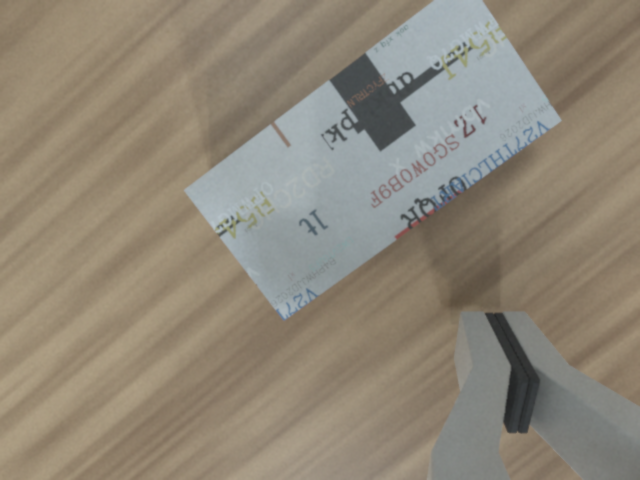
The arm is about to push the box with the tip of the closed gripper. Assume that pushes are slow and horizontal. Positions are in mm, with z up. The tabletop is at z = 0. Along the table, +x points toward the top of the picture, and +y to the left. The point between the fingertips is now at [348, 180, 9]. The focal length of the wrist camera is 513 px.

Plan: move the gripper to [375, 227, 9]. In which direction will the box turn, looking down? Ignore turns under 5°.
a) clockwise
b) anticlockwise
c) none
a

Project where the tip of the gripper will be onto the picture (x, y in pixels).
[274, 215]

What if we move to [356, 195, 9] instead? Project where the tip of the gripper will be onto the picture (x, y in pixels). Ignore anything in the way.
[422, 303]

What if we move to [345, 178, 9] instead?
[496, 348]

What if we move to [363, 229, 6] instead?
[266, 267]
